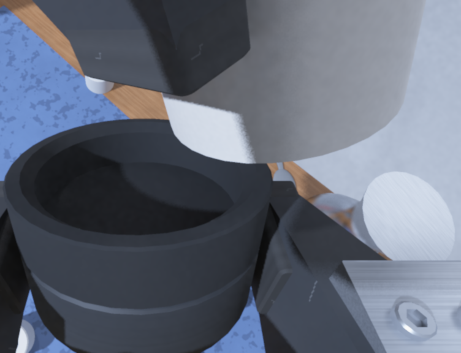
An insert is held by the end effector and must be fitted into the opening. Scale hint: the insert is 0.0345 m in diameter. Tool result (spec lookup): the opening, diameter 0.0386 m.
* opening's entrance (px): (139, 160)
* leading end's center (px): (272, 97)
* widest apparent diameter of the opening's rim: 212 px
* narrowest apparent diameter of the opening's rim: 100 px
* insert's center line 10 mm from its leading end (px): (268, 35)
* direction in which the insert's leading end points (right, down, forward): [0.29, 0.74, 0.60]
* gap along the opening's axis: 12.3 mm
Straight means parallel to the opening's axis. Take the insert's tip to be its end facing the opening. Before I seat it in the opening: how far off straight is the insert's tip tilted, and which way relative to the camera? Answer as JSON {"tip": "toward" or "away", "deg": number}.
{"tip": "away", "deg": 11.5}
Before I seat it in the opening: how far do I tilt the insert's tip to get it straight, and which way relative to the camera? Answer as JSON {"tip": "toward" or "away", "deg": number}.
{"tip": "toward", "deg": 11.5}
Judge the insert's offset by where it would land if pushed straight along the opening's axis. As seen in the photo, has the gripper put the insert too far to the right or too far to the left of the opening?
It has put it too far to the right.
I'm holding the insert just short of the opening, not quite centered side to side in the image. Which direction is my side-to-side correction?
Leftward.
